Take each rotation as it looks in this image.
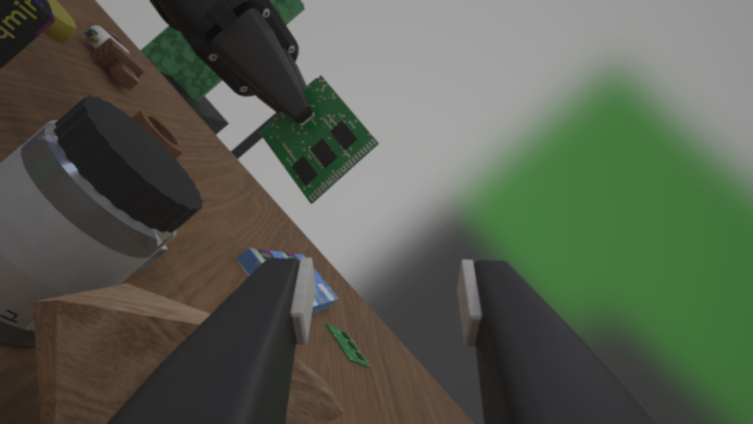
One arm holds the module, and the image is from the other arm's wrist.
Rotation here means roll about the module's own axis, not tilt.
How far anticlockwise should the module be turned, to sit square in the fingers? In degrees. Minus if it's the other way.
-7
